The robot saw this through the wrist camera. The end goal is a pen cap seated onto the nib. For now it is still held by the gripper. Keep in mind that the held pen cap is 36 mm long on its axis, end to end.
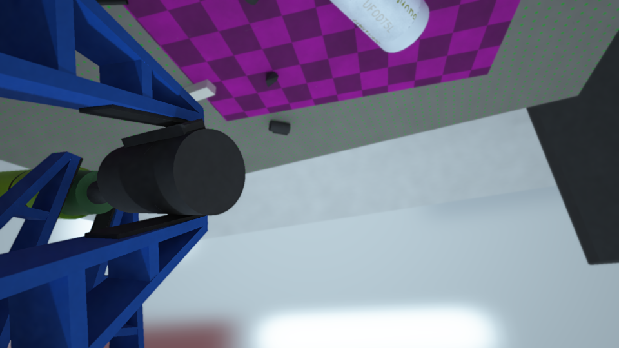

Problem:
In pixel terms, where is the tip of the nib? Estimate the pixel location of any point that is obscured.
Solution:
[116, 192]

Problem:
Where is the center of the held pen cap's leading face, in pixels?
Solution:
[135, 178]

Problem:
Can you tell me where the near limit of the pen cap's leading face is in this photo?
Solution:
[96, 179]

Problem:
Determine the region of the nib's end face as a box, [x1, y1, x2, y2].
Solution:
[108, 184, 123, 199]

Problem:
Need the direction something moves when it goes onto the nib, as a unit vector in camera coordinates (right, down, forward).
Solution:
[-0.92, 0.03, 0.39]

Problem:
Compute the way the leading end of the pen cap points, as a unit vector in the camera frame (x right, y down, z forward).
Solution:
[-0.83, 0.06, 0.55]

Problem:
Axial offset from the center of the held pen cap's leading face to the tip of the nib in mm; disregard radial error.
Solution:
12 mm

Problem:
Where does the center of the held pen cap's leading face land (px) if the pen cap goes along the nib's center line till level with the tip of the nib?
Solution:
[108, 180]

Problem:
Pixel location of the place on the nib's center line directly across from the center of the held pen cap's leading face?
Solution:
[142, 191]

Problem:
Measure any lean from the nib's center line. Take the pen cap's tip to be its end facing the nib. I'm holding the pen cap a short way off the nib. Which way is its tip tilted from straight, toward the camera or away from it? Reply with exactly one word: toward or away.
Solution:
away

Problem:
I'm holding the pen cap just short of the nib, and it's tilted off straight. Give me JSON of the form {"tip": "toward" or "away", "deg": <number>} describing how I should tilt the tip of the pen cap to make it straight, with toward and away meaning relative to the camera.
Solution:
{"tip": "toward", "deg": 10.7}

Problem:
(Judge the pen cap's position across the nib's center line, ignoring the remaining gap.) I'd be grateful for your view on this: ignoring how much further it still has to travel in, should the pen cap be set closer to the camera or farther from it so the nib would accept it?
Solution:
farther

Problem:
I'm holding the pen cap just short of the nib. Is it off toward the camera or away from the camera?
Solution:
It's off toward the camera.

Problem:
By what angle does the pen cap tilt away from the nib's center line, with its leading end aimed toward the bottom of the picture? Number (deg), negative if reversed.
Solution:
1.1
